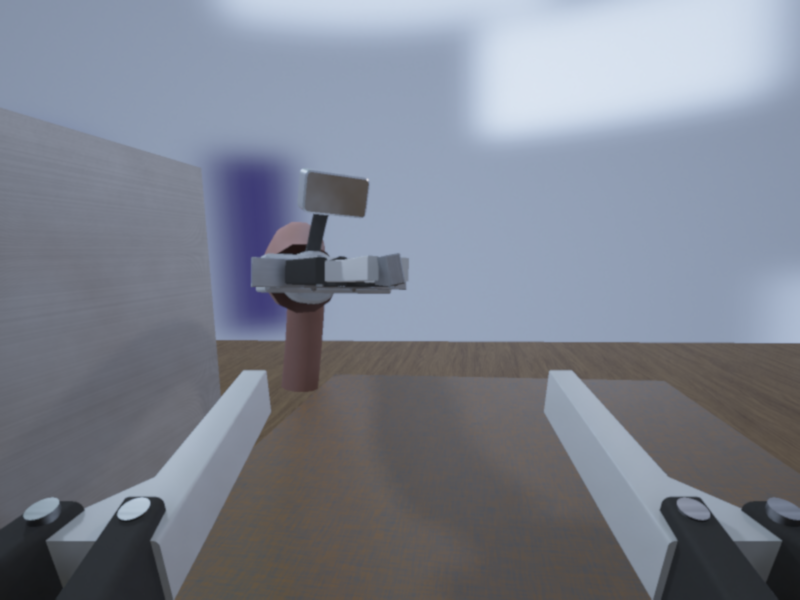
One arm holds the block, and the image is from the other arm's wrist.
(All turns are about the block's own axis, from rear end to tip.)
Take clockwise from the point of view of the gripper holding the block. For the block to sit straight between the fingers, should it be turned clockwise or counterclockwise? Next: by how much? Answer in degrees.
Counterclockwise, 12.6 deg
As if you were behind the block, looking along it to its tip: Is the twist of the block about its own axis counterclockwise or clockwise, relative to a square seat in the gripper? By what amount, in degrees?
Clockwise, 12.6 deg
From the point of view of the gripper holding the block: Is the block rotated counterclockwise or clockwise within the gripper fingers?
Clockwise
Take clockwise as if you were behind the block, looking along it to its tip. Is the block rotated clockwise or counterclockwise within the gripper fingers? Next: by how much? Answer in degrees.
Clockwise, 12.6 deg
